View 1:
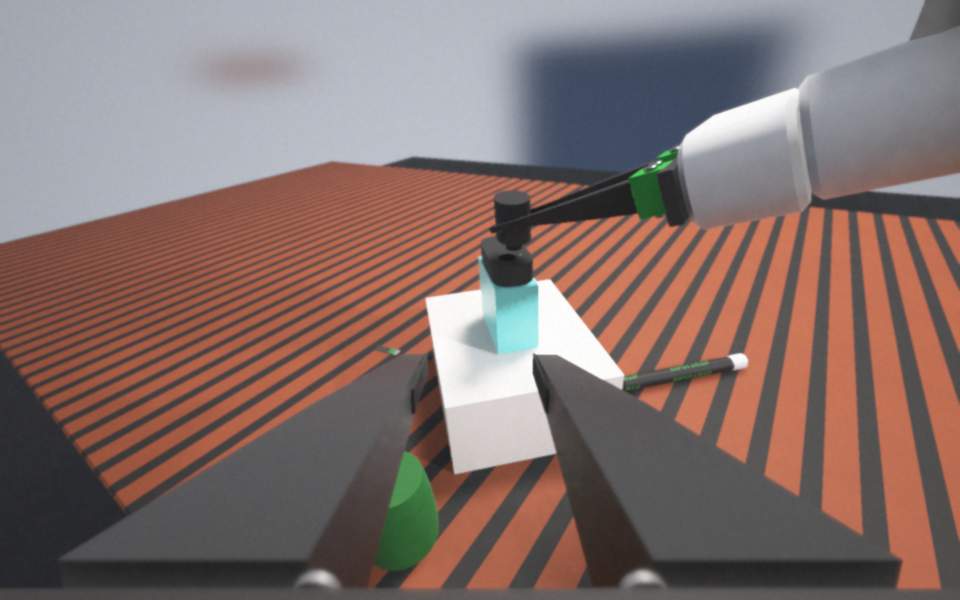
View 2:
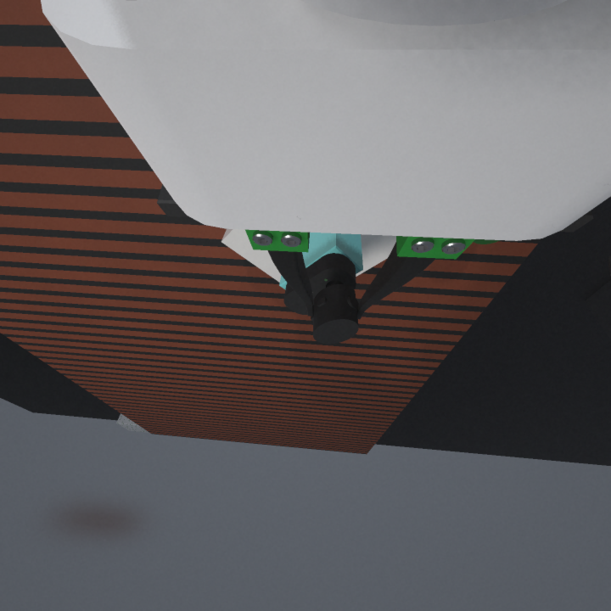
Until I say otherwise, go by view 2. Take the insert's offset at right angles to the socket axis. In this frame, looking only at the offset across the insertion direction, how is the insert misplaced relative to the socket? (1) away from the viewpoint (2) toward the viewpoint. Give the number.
2
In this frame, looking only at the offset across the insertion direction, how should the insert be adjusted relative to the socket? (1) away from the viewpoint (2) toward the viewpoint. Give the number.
1
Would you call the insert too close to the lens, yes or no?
Yes
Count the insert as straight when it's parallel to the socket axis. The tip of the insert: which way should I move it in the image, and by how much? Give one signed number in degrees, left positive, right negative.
-2°
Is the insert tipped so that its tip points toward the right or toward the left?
Its tip points toward the left.
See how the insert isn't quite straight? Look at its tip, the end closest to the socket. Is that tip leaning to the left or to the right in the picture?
Left
